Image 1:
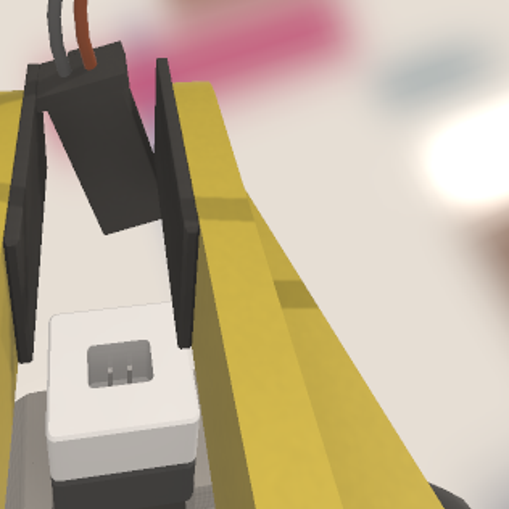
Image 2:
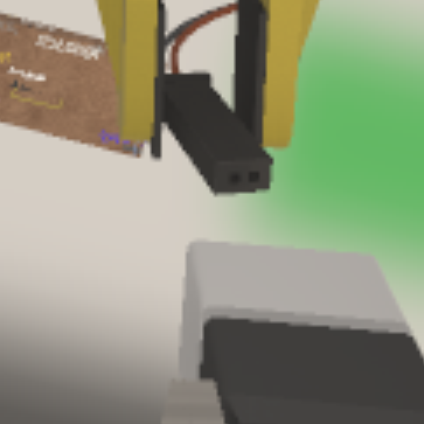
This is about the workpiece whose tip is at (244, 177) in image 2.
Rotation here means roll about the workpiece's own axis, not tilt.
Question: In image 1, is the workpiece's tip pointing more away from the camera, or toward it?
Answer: Away

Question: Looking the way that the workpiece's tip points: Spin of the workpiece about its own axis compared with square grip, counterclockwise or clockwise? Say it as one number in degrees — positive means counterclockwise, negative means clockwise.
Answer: 2
